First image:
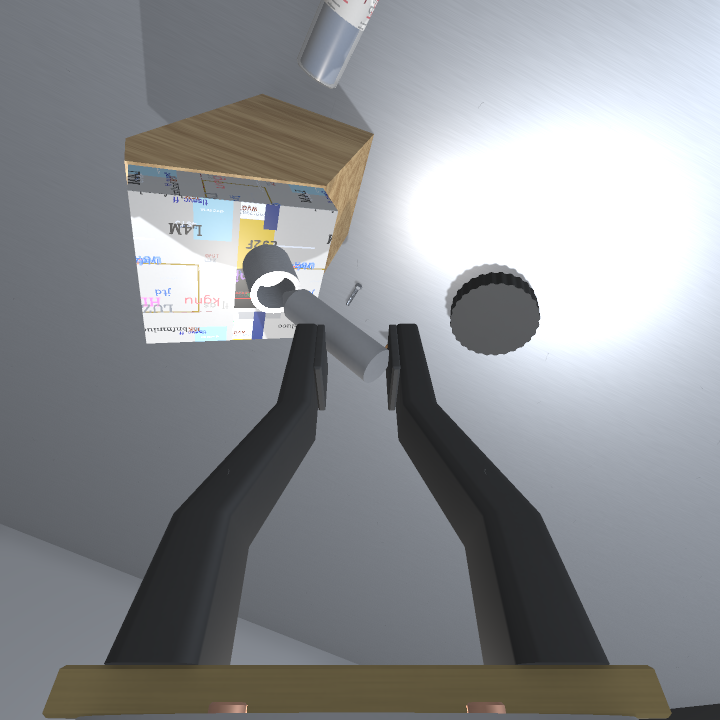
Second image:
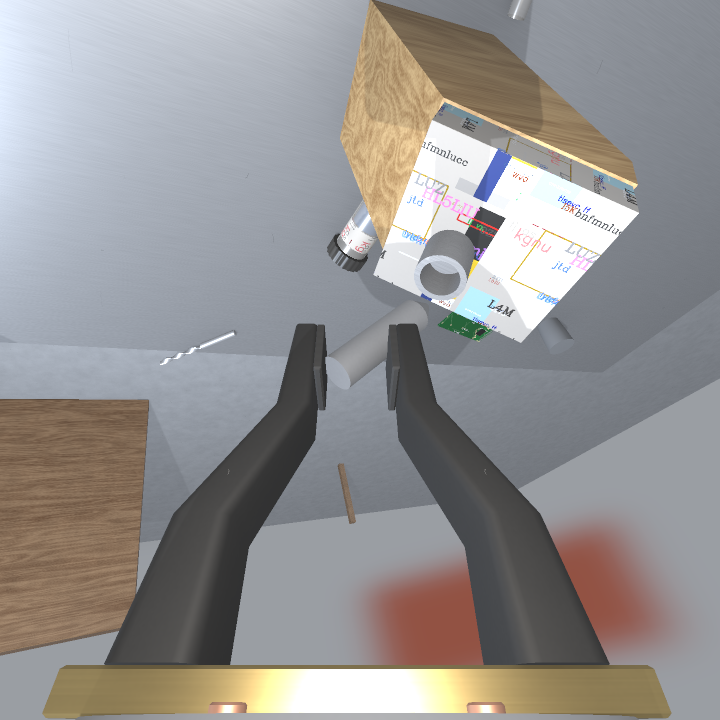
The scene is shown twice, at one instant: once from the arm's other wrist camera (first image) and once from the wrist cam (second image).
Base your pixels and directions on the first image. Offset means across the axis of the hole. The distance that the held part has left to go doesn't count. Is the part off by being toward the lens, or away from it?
Toward the lens, 5 mm.
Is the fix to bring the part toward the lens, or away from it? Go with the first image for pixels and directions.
Away from the lens, 5 mm.
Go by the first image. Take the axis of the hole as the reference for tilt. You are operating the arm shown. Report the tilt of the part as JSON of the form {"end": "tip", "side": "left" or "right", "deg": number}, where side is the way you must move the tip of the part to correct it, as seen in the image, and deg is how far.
{"end": "tip", "side": "right", "deg": 24}
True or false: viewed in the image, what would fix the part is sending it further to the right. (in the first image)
False
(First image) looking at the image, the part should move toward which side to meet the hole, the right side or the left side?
the left side
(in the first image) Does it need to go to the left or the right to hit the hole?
left
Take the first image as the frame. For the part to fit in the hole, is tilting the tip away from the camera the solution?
Yes
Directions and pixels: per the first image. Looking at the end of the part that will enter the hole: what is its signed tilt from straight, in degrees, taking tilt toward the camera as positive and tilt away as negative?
4°
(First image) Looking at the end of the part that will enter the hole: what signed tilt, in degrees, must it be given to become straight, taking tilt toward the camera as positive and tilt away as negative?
-4°
